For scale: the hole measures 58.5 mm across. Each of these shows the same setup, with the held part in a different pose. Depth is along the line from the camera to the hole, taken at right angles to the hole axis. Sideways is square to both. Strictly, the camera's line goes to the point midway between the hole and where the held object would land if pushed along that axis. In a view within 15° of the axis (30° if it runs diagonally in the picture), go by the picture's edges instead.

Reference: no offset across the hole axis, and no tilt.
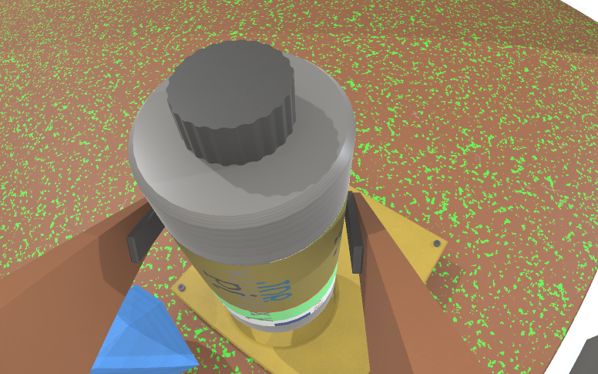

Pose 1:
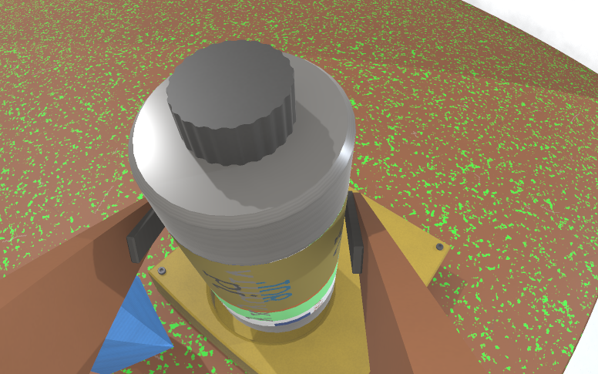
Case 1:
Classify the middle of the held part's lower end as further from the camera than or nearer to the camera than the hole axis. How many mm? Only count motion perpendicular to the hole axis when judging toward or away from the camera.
1 mm further
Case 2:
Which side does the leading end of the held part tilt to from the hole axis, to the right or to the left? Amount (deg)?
5° right
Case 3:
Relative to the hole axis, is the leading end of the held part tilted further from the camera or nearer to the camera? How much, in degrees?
9° further
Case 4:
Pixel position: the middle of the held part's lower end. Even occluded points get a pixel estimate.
[275, 276]
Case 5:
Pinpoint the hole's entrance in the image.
[270, 284]

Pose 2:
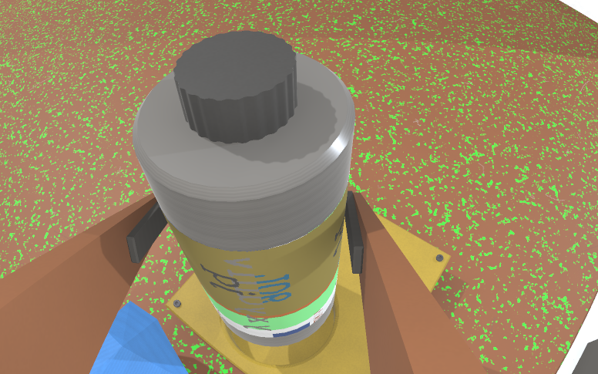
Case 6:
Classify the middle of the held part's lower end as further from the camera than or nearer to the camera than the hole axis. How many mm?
2 mm further
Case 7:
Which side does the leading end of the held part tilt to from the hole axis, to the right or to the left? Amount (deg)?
2° left
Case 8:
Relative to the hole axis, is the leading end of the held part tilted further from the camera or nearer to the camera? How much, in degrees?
6° nearer
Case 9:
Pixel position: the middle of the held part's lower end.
[274, 290]
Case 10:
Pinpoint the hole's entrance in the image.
[278, 309]

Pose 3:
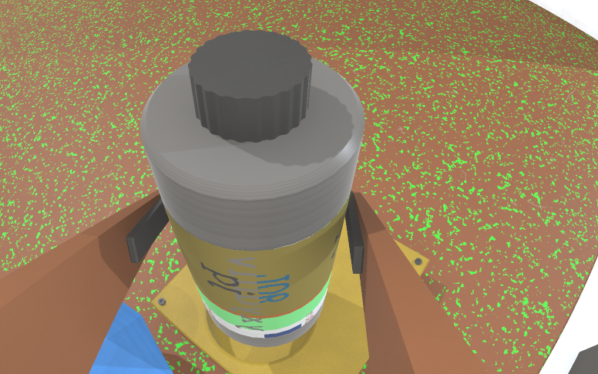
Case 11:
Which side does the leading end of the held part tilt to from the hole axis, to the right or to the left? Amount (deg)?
5° left
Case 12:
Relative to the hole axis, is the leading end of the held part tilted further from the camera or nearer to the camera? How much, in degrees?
4° nearer
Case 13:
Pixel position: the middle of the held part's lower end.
[264, 291]
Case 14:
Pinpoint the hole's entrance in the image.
[259, 308]
